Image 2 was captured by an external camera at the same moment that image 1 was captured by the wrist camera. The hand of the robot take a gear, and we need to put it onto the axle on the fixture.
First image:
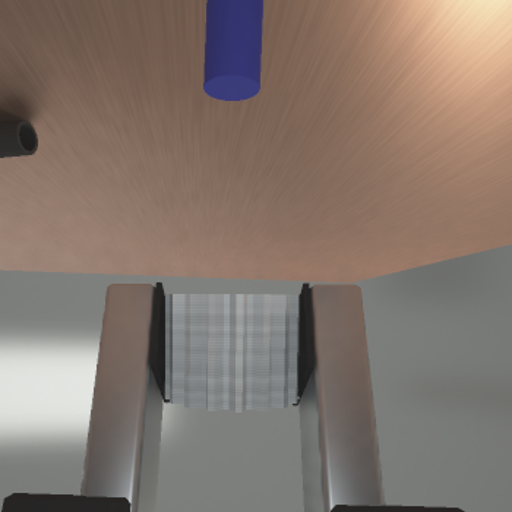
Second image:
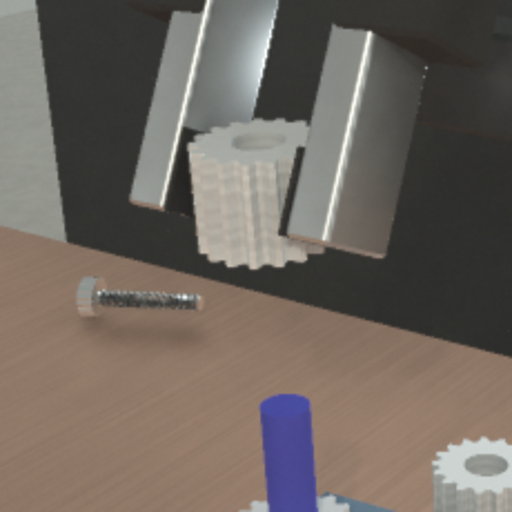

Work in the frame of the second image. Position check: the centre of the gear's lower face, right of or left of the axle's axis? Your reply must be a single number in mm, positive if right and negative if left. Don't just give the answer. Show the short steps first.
Leading end at [266, 240], axle at [285, 405]
Gap along the axis ≈ 37.3 mm
Pushed straight on, it lands at [279, 415]
Its miss has a component of 5.8 px left
Scale that way ≈ 4.99 px/mm
Offset = 5.8 / 4.99 = 1.2 mm
=> -1.2

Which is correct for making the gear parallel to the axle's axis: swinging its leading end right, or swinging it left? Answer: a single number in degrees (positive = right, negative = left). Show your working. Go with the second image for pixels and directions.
Leading end at [266, 240]
20 mm back along its center line: [257, 141]
If it were straight, that would be at [258, 139]
The difference has a component of 0.6 px left
At about 5.4 px/mm, that's 0.6 / 5.4 = 0.1 mm
Its tail end leans asin(0.1 / 20) = 0° that way
=> 0

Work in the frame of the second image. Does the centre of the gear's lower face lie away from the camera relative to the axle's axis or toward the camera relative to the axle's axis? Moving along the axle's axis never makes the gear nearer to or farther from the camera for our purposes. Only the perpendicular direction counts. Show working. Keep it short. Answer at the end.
The second image: leading end at [266, 240], axle at [285, 405]
The first image: leading end at [232, 294], axle at [231, 88]
Let g be the gap along the axis, d the offset away from the second image's camera, and s the offset to the right in the second image
s ≈ -1.2 mm
In the second image it looks 31.2 mm out along the axis: 0.89 g + 0.46 d = 31.2
In the first image it looks 35.6 mm out along the axis: 0.91 g - 0.32 d - 0.26 s = 35.6
Solving: g = 37.3 mm, d = -4.3 mm
=> Toward
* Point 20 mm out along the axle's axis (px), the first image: [227, 199]
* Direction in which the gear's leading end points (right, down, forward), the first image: [0.01, -1.00, -0.08]
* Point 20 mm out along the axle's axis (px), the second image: [278, 314]
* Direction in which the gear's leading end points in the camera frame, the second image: [0.07, 0.93, 0.35]
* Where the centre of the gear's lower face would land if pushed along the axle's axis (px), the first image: [240, 98]

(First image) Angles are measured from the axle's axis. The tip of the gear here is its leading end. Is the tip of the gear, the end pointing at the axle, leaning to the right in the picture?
No
